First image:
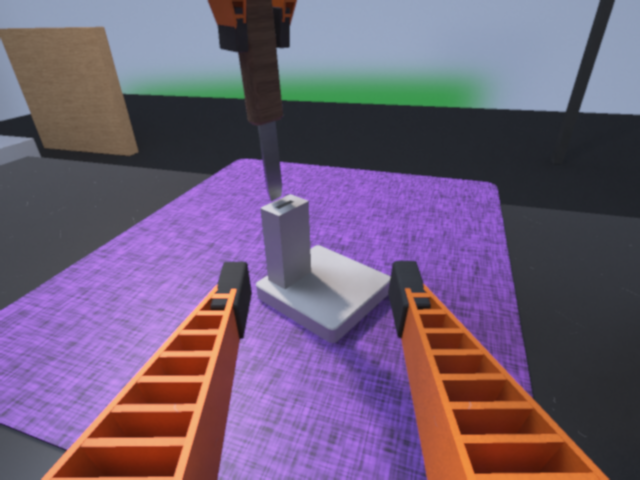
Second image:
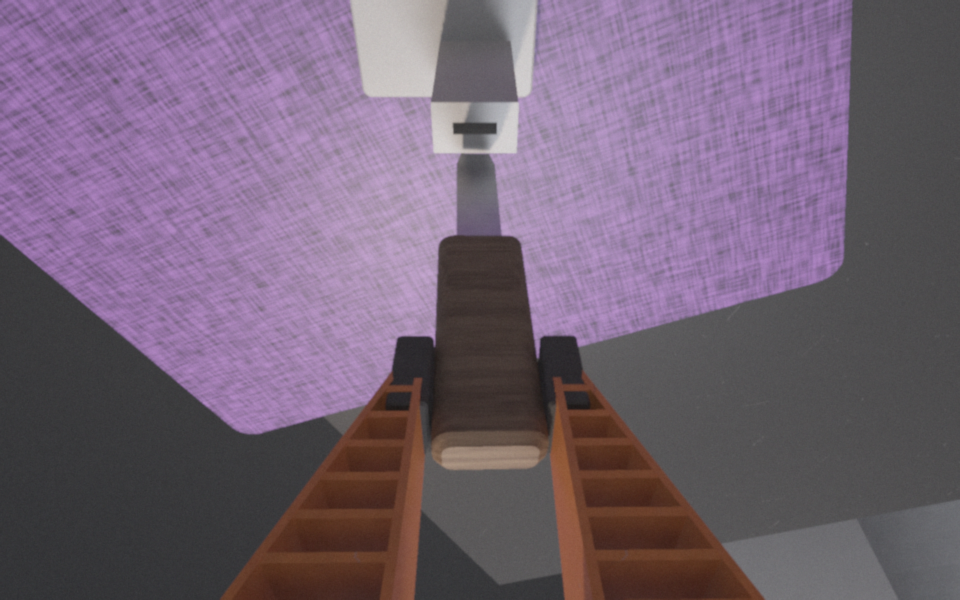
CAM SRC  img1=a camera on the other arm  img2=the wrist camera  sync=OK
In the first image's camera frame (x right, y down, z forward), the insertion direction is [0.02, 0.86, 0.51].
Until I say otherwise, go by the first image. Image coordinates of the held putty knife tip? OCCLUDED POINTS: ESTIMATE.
(275, 198)

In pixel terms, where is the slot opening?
(284, 204)

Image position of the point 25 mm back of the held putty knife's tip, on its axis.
(271, 163)

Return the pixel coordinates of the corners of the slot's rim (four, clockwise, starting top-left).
(274, 207), (290, 200), (294, 201), (279, 209)

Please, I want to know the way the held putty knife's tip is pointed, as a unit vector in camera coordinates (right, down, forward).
[0.05, 0.85, 0.52]

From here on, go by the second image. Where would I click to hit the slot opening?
(474, 128)

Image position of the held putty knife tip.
(474, 154)

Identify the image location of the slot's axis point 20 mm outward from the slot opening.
(474, 157)

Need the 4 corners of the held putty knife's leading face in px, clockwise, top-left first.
(461, 153), (488, 153), (488, 156), (461, 155)

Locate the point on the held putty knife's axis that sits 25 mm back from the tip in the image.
(477, 194)

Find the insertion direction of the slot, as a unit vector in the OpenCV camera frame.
[-0.01, -0.67, 0.74]

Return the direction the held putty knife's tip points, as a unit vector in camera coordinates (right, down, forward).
[-0.04, -0.69, 0.73]

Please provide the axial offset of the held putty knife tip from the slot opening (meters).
0.0018 m

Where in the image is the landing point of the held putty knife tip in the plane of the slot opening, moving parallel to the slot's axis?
(474, 152)

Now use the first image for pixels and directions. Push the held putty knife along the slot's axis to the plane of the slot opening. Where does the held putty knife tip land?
(276, 201)

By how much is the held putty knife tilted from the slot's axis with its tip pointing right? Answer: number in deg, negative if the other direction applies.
1.9

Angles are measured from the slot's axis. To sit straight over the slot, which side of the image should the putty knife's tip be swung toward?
Left

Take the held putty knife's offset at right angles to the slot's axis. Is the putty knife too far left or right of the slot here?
left

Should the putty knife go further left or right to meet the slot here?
right

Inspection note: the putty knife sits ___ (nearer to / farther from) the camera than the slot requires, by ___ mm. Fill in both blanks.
Farther from, 6.4 mm

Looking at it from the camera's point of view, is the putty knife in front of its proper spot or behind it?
behind

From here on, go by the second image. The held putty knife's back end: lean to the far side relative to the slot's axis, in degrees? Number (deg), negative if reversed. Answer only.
1.0

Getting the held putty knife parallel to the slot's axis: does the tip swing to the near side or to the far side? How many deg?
far side, 1.0°

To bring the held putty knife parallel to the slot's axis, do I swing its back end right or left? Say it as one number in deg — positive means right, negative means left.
-1.7

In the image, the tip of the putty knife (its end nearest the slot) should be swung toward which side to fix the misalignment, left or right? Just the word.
right
